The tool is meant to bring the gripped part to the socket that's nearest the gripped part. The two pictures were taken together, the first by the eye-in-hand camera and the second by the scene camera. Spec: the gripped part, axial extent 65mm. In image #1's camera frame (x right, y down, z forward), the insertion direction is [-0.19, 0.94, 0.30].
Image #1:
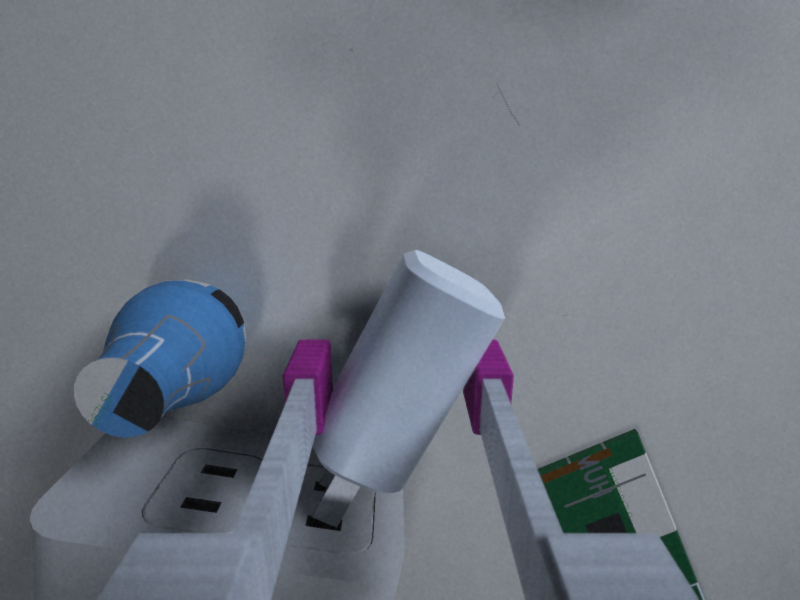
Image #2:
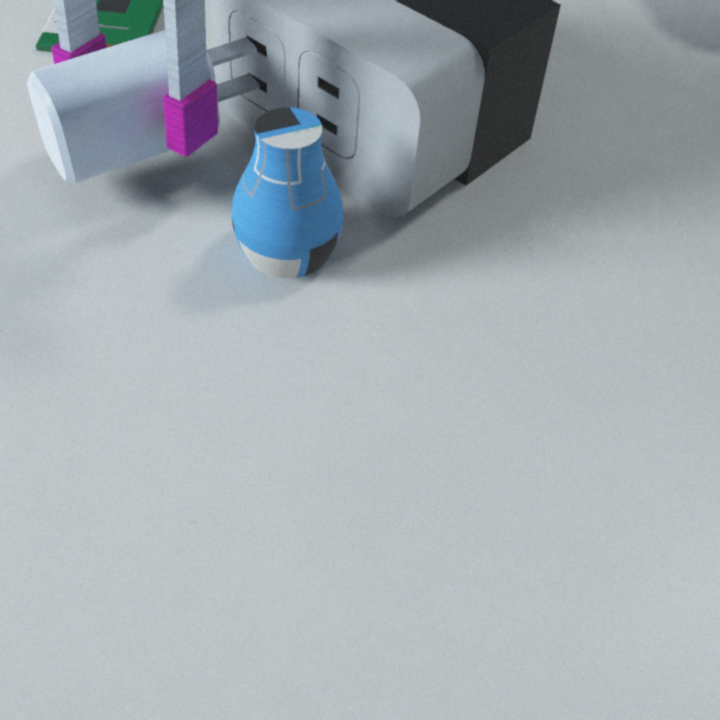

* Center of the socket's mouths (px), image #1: (327, 504)
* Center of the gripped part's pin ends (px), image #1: (327, 504)
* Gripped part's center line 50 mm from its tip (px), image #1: (423, 332)
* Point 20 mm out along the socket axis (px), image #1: (339, 436)
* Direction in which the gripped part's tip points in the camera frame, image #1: [-0.46, 0.86, 0.21]
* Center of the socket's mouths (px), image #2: (257, 64)
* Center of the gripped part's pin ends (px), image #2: (253, 62)
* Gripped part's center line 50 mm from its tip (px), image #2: (96, 115)
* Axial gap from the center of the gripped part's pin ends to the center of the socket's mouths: 1.3 mm
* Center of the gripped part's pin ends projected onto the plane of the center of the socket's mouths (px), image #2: (257, 60)
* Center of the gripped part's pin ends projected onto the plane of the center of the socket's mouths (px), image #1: (326, 508)

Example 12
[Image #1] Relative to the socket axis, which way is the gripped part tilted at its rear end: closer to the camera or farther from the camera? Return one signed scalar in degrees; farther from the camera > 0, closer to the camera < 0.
+3

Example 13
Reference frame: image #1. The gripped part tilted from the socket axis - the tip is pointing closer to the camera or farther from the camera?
Closer

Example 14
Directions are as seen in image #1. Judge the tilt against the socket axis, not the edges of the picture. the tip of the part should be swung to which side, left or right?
right

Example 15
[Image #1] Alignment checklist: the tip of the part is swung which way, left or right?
left

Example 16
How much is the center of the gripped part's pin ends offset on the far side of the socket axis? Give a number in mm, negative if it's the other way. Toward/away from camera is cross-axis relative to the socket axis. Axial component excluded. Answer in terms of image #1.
-1.4

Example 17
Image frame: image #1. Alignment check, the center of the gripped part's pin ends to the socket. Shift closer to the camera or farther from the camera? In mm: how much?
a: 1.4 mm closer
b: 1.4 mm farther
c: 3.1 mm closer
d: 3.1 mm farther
b
